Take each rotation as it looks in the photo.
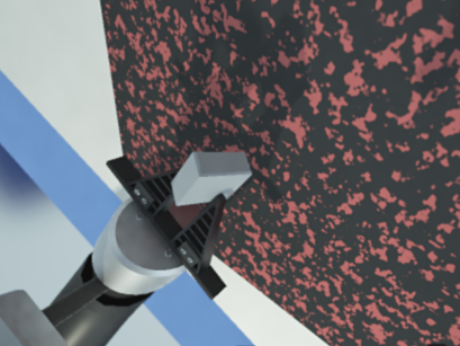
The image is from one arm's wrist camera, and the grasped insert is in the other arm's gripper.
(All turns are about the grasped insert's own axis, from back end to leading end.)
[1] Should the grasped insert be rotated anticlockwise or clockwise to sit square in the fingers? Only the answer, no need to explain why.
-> Anticlockwise
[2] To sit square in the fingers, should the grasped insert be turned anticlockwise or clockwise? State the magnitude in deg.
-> Anticlockwise, 24°
